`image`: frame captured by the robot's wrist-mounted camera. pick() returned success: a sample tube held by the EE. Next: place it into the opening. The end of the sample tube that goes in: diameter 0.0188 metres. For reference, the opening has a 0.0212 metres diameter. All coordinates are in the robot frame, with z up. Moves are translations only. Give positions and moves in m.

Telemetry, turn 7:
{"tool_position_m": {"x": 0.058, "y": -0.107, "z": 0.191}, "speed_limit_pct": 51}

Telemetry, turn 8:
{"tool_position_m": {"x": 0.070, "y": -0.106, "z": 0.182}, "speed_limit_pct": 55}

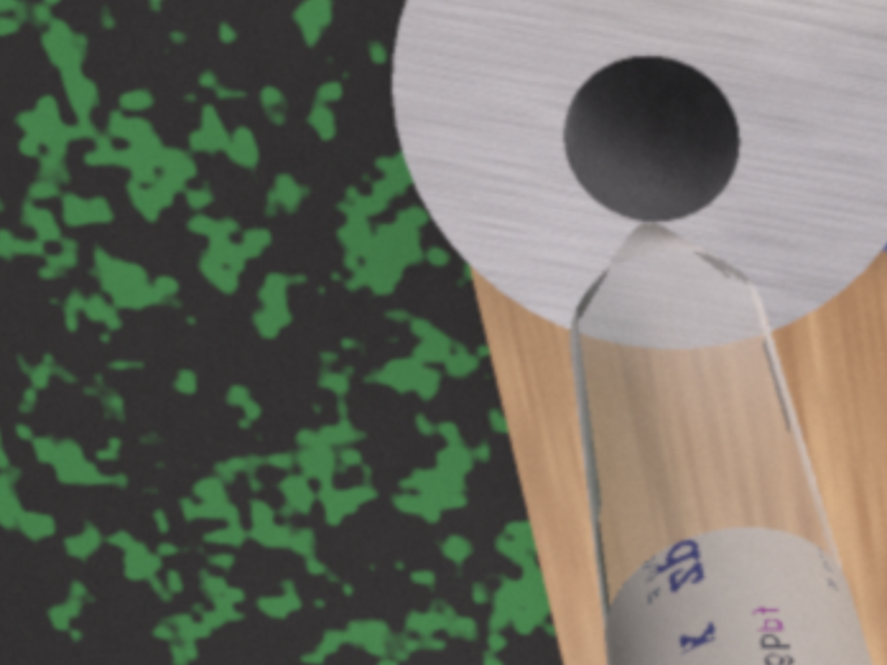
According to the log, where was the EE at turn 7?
{"x": 0.058, "y": -0.107, "z": 0.191}

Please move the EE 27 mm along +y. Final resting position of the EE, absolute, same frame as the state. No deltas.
{"x": 0.070, "y": -0.079, "z": 0.182}
